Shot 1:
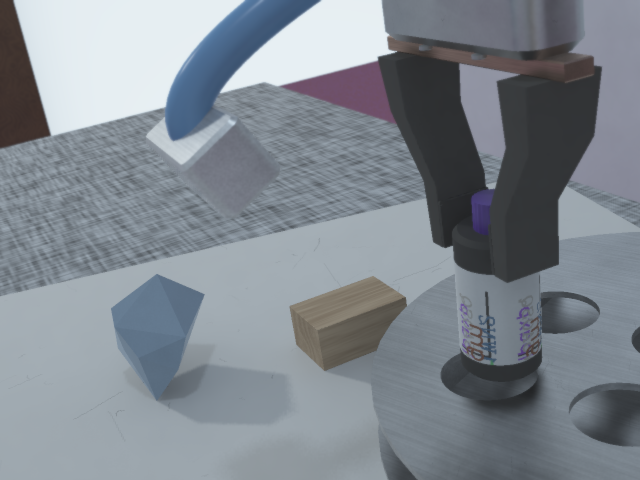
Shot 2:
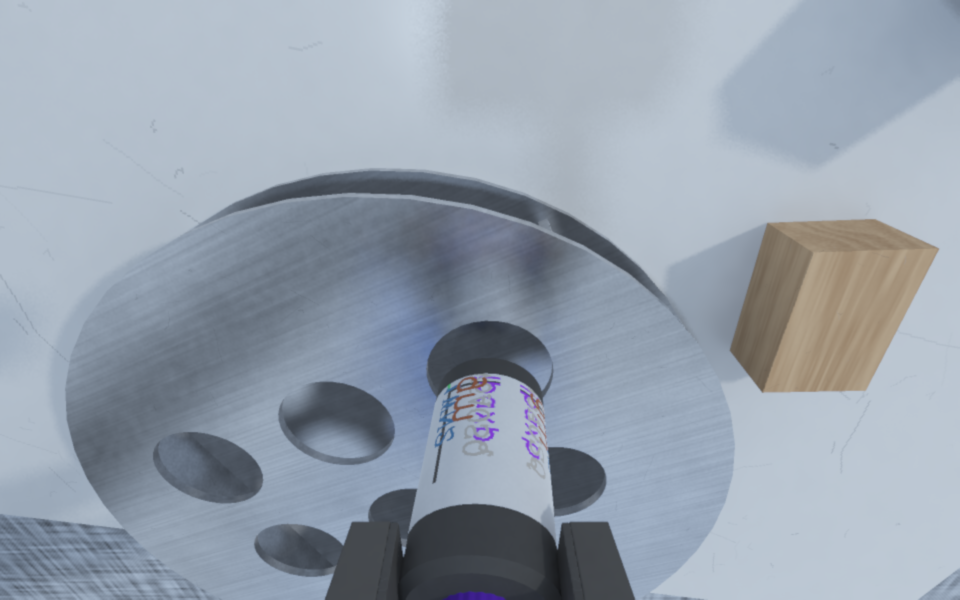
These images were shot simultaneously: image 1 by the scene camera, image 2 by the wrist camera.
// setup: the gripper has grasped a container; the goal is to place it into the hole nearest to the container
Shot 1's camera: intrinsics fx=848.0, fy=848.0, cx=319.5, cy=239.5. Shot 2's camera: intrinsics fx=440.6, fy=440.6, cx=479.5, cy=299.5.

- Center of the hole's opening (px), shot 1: [488, 372]
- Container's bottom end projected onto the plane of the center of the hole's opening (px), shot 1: [501, 367]
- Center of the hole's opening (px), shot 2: [489, 373]
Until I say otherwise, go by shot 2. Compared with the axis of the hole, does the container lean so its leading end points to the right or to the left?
Right
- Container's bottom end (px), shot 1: [501, 361]
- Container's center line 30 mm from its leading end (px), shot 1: [498, 297]
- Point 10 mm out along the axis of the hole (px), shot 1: [487, 351]
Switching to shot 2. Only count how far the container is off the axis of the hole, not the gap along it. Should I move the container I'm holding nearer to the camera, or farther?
I should move it nearer.
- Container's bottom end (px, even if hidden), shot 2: [490, 395]
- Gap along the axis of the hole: 2.6 mm
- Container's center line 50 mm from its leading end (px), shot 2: [481, 558]
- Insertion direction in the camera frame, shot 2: [0.02, -0.50, 0.86]
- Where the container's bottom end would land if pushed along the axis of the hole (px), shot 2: [490, 389]
